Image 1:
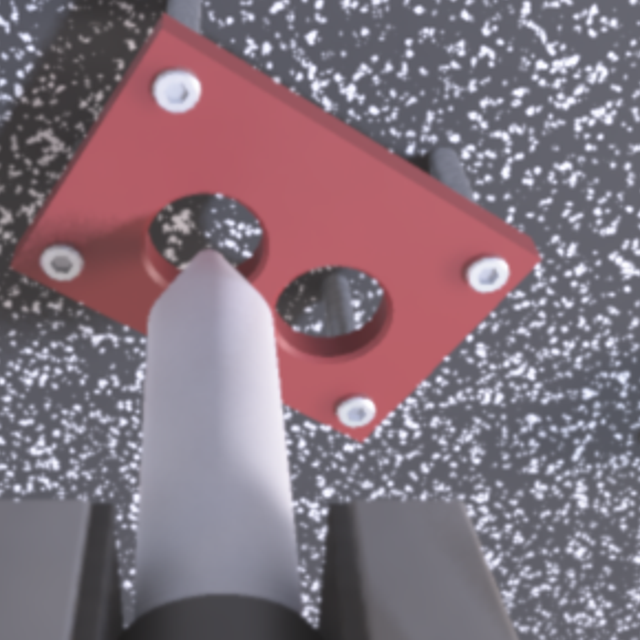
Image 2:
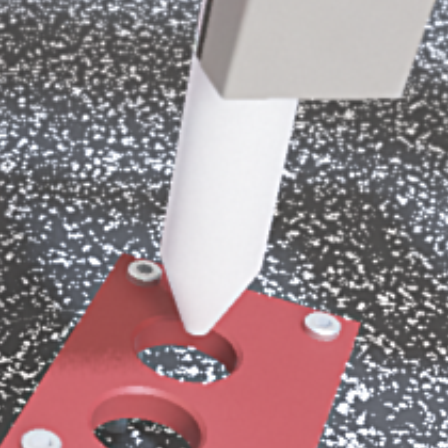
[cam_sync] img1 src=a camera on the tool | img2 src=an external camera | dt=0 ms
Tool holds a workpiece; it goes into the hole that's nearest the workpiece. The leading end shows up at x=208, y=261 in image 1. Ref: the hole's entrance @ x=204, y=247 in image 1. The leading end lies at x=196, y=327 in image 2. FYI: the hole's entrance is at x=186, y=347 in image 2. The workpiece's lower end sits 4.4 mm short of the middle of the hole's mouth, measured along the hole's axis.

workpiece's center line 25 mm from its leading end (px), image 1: x=212, y=388
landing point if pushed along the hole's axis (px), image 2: x=191, y=349
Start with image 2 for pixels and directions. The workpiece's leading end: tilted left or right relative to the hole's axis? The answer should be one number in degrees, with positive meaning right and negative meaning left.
1
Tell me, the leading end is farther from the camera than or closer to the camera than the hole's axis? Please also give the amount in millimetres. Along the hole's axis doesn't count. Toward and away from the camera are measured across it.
0 mm
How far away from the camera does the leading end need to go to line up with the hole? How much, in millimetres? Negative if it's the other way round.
0
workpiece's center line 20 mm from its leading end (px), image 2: x=217, y=222
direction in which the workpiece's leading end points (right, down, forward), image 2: [-0.03, 0.79, 0.61]
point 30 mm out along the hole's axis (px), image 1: x=201, y=390
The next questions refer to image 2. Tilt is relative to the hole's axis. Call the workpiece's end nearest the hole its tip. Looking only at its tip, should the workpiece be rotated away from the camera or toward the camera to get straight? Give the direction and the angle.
Toward the camera, 2°
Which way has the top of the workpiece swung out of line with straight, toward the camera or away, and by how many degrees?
Toward the camera, 2°
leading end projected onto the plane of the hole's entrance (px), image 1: x=208, y=243
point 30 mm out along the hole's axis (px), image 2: x=222, y=186
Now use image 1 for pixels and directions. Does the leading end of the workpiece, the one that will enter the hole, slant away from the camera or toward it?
toward
